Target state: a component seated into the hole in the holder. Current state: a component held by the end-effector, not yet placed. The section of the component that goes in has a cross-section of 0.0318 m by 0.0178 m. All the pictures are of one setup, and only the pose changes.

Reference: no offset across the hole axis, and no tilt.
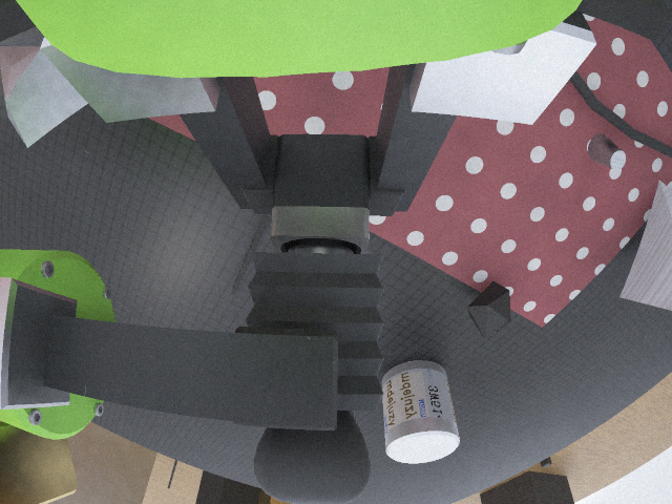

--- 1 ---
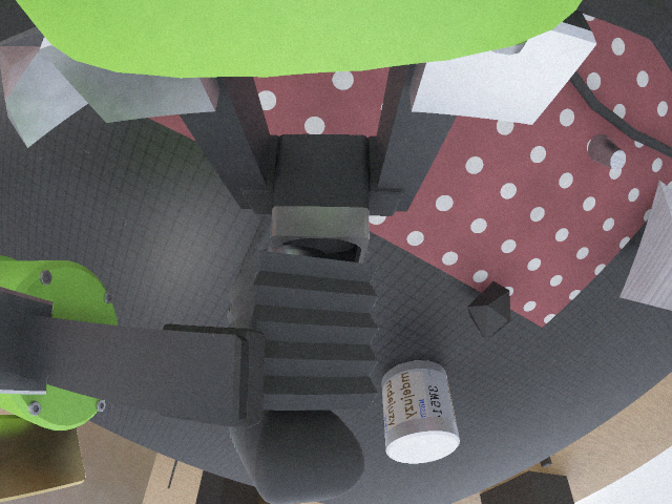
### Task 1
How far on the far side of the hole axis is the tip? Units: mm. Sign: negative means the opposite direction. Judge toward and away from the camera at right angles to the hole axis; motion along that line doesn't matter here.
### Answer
1.1

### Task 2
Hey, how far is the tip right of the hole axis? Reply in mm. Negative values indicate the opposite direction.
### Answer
-9.5

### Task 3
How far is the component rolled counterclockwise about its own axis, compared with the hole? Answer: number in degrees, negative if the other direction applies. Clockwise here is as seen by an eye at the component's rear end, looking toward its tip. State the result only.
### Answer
-22
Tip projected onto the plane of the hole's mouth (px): [287, 258]
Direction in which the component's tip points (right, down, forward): [0.02, -0.96, 0.29]

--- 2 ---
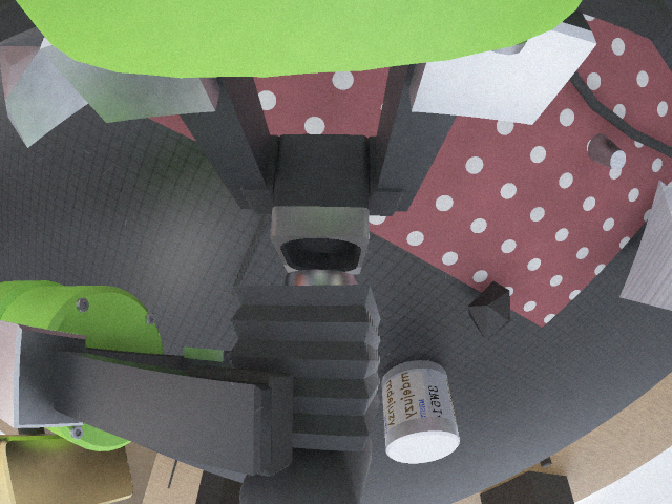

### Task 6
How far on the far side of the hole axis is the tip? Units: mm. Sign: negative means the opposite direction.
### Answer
-3.3

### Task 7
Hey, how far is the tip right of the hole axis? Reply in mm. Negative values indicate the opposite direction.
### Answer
1.2

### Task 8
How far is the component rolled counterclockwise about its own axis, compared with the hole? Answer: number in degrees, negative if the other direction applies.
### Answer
9
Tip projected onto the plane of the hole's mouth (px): [326, 255]
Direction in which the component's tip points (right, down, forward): [0.02, -0.96, 0.29]

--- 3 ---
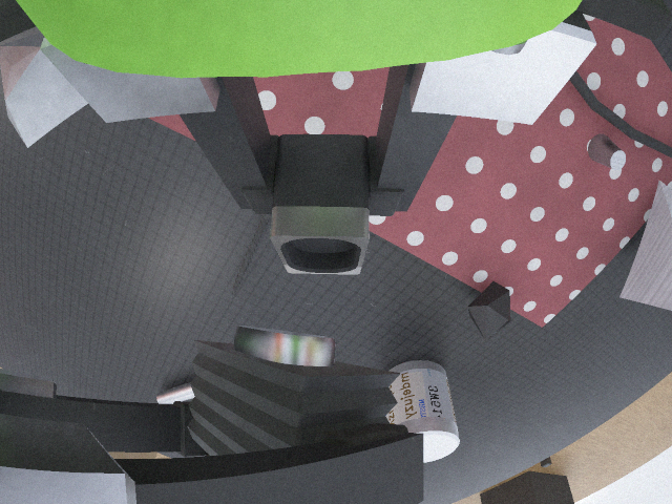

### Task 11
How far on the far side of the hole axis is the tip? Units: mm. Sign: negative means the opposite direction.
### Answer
-3.7

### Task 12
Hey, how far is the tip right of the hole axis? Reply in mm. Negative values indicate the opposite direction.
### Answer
-9.7

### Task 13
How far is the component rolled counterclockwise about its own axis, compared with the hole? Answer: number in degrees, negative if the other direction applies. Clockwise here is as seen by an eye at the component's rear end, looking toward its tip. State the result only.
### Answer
-42
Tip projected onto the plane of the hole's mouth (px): [286, 253]
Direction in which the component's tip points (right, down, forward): [0.10, -0.98, 0.20]

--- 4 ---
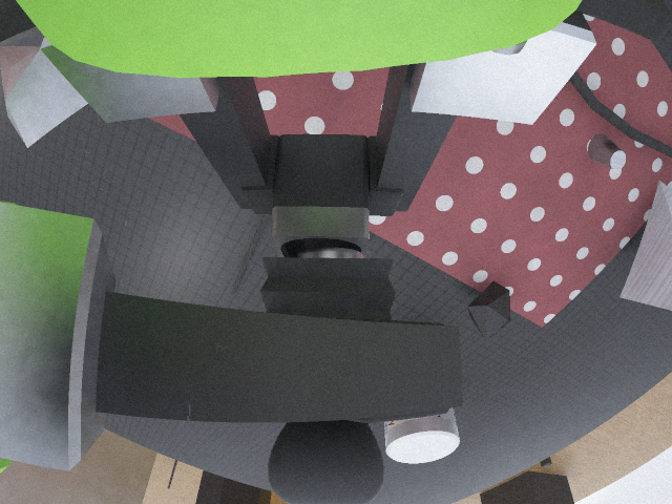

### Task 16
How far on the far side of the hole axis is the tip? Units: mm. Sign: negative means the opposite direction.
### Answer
-0.2

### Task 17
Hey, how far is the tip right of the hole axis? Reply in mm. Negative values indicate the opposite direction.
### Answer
2.6

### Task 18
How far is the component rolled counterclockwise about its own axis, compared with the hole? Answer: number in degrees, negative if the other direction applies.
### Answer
0
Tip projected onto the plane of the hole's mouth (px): [330, 258]
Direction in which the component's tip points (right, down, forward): [0.01, -0.96, 0.28]

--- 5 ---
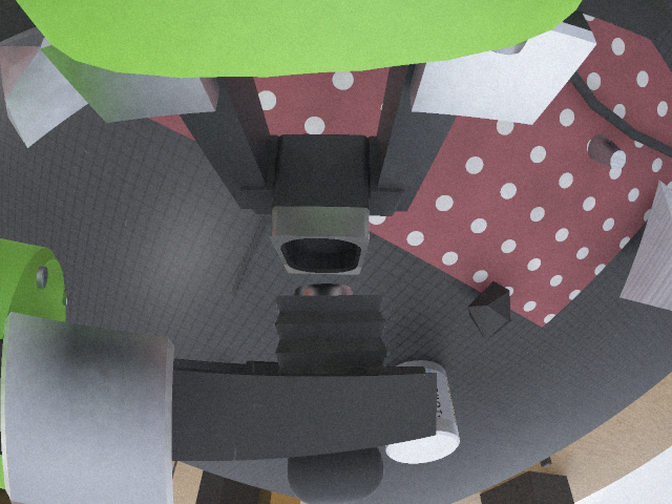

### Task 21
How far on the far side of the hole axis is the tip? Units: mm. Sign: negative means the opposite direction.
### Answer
17.6

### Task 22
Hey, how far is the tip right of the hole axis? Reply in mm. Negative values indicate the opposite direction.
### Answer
0.2

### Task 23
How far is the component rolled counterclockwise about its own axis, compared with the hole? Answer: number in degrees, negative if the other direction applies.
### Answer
-6
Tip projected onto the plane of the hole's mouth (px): [322, 273]
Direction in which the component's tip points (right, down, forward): [-0.04, -0.94, 0.33]

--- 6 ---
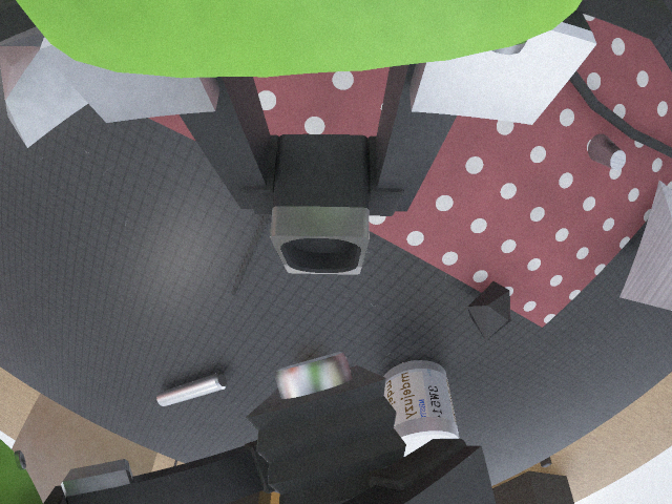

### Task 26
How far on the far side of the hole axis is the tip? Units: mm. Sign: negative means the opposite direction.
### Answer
-2.8

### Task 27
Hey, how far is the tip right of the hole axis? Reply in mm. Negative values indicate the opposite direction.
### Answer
-2.3

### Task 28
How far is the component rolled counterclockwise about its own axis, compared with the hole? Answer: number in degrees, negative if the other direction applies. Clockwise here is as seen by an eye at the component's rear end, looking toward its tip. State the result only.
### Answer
-2
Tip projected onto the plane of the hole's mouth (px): [313, 255]
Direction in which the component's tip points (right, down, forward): [-0.28, -0.93, 0.24]

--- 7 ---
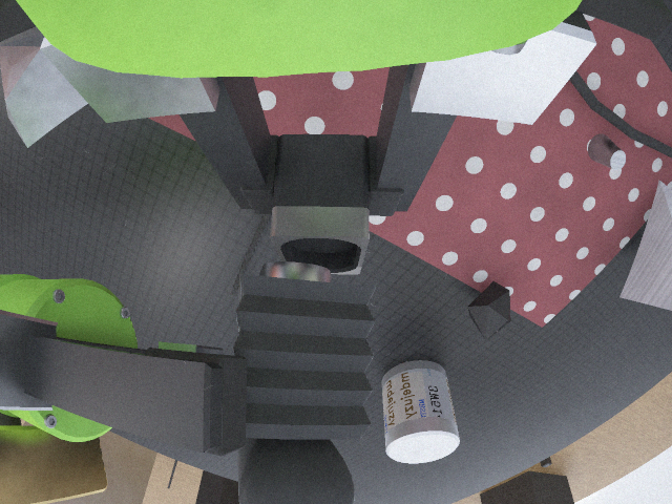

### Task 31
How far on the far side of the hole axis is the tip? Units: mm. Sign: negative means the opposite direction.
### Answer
-2.5

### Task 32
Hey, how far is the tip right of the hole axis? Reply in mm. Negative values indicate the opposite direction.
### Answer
-8.0

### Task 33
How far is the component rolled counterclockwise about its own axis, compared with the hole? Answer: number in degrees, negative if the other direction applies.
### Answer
-15
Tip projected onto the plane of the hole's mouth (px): [292, 254]
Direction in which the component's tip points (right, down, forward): [0.04, -0.96, 0.26]
